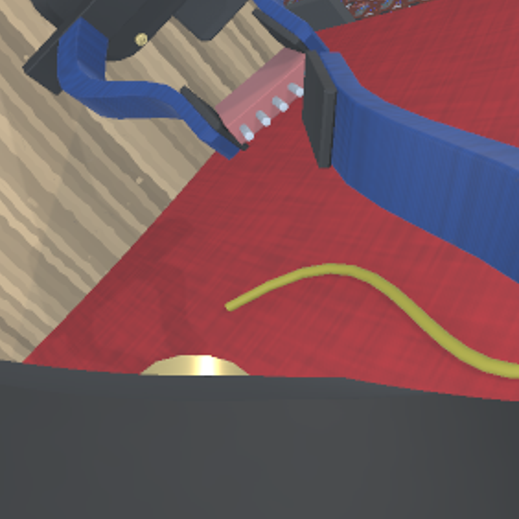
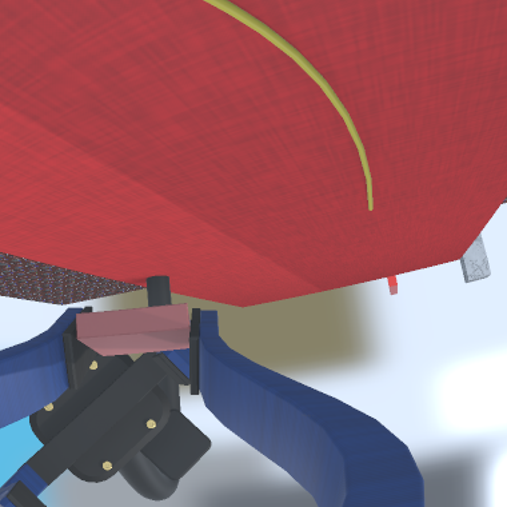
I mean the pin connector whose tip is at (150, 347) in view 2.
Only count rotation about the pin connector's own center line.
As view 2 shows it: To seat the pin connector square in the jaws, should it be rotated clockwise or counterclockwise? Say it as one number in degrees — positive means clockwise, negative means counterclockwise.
7

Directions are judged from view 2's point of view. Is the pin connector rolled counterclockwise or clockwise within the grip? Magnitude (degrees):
7° counterclockwise

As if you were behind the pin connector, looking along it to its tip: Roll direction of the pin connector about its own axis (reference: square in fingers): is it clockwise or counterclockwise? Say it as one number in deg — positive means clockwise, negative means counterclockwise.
-7

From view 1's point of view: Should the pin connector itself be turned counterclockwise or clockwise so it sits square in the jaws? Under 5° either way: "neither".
counterclockwise
